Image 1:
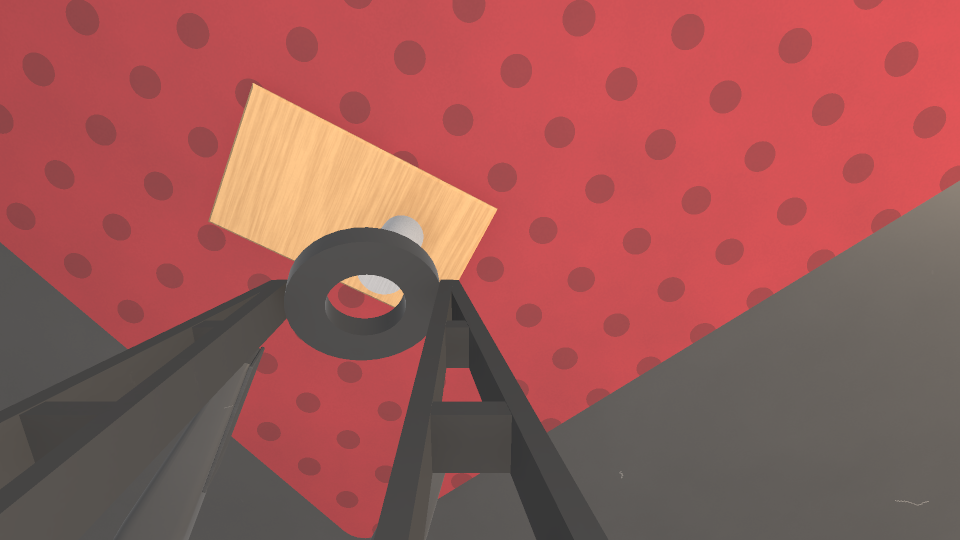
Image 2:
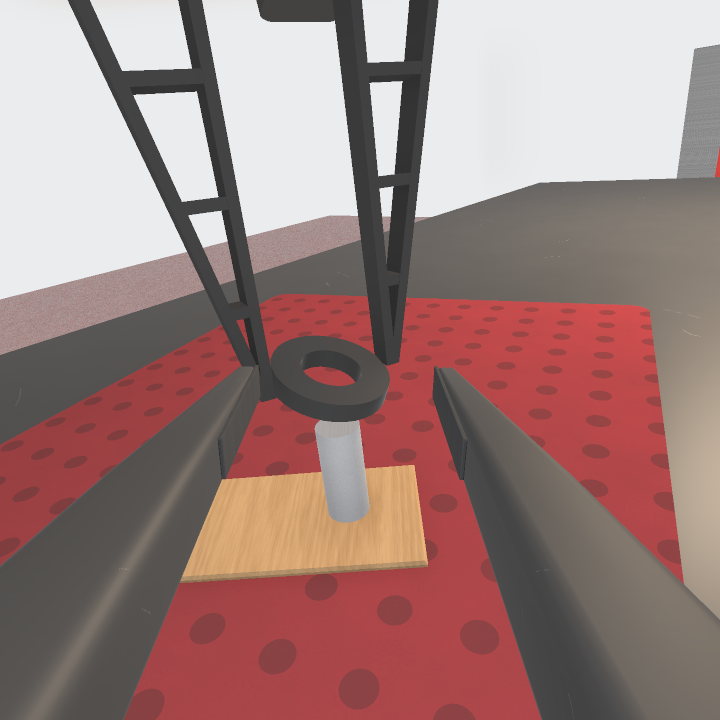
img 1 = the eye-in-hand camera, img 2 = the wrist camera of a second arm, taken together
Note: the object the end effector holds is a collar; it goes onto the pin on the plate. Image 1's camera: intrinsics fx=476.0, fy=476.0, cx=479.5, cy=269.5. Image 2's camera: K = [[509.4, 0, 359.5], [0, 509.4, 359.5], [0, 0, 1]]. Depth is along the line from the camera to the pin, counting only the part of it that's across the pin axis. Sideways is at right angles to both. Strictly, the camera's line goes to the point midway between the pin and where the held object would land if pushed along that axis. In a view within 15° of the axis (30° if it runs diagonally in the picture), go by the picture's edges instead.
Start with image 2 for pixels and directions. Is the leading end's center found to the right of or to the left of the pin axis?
left
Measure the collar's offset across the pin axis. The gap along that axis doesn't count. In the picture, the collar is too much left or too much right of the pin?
Too much left
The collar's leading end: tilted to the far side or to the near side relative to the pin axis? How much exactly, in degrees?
far side, 11°
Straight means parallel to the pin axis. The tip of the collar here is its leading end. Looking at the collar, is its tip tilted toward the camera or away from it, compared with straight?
away
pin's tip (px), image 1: (382, 270)
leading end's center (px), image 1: (366, 289)
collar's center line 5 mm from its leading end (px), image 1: (366, 301)
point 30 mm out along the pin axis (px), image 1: (357, 313)
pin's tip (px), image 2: (337, 425)
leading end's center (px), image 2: (327, 384)
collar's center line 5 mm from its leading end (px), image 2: (330, 372)
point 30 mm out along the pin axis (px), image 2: (326, 347)
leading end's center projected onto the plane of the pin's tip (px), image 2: (333, 425)
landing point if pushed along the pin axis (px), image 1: (378, 268)
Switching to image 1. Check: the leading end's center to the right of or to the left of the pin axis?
left
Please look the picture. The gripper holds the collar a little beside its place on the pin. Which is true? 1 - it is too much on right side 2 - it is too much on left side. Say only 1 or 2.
2
